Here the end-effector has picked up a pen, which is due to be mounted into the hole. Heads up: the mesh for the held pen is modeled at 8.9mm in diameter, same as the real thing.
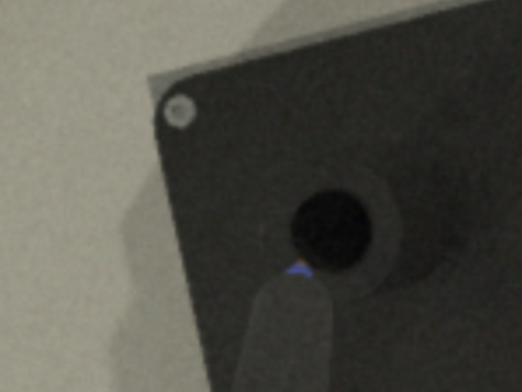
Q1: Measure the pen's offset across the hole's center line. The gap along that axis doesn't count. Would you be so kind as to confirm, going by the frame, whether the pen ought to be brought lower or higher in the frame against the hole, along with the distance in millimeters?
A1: Higher, 4 mm
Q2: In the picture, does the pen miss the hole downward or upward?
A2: It misses downward in the picture.
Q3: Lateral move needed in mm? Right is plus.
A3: 1 mm
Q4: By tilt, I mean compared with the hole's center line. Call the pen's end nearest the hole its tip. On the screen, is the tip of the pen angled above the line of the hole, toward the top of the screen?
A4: Yes
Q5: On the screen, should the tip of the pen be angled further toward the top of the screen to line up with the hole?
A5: No
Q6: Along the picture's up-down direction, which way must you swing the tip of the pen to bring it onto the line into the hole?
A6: Downward
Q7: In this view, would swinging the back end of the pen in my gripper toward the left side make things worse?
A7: No
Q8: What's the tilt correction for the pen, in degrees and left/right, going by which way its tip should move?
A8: 10.6° right
